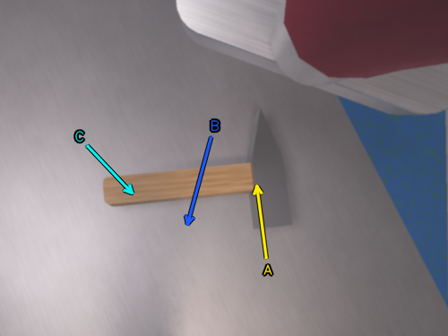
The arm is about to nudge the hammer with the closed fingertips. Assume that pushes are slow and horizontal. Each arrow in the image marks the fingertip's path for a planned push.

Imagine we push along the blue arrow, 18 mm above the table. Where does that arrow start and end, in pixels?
From [211, 137] to [187, 224]

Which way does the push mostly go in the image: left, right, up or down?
down

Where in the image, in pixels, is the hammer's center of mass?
[259, 180]

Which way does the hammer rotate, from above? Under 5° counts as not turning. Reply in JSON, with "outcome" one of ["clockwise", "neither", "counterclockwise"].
{"outcome": "counterclockwise"}
